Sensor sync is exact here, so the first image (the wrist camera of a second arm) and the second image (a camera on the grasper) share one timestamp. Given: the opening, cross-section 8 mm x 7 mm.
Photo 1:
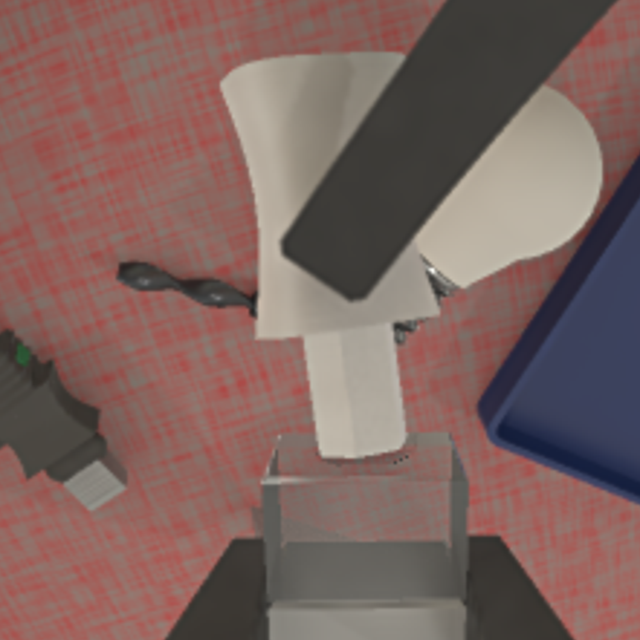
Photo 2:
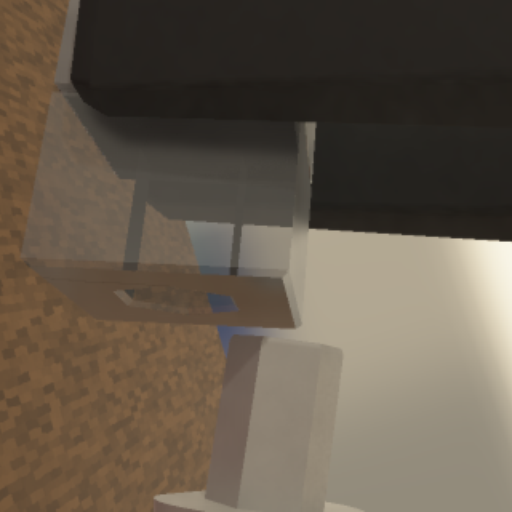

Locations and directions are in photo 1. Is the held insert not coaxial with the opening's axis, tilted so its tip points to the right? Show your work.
Tip at (364, 448)
30 mm back along its center line: (313, 79)
If it were straight, that would be at (357, 71)
The difference has a component of 45.1 px to the left
At about 13.02 px/mm, that's 45.1 / 13.02 = 3.5 mm
Its rear end leans asin(3.5 / 30) = 7° that way, so its tip points to the right
Final answer: Yes
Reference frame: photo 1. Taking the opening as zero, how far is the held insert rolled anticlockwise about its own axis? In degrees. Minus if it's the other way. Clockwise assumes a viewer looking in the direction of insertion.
21
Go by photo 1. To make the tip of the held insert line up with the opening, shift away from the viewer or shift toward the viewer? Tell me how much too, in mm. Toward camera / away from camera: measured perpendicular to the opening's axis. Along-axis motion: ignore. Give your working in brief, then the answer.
Photo 1: tip at (364, 448), opening at (364, 452)
Photo 2: tip at (287, 341), opening at (178, 301)
Let g be the gap along the axis, d the offset away from photo 1's camera, and s the offset to the right in photo 1
s ≈ 0.0 mm
In photo 1 it looks 0.3 mm out along the axis: 0.97 g + 0.26 d = 0.3
In photo 2 it looks 7.3 mm across the axis (right is positive): -0.98 d - 0.19 s = 7.3
Solving: g = 2.3 mm, d = -7.4 mm
Final answer: 7.4 mm away
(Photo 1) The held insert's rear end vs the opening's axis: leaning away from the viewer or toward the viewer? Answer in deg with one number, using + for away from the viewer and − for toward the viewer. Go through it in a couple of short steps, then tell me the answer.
If it were straight, the held insert would be seen about 75° from end-on
It's seen about 80° from end-on
Its rear end leans 80 - 75 = 5° away from the viewer, so its tip points toward the viewer
Final answer: 5
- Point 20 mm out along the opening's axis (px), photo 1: (361, 225)
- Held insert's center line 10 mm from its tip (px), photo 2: (264, 504)
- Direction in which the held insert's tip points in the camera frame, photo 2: [0.12, -0.95, 0.28]
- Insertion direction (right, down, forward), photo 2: [0.04, -0.92, 0.39]
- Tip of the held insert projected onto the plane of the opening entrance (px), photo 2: (290, 306)
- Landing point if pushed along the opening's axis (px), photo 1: (364, 476)
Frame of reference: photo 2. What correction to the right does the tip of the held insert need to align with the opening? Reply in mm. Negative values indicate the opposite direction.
-7.4
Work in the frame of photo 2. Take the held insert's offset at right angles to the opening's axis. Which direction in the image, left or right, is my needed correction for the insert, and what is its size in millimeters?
Left, 7.4 mm
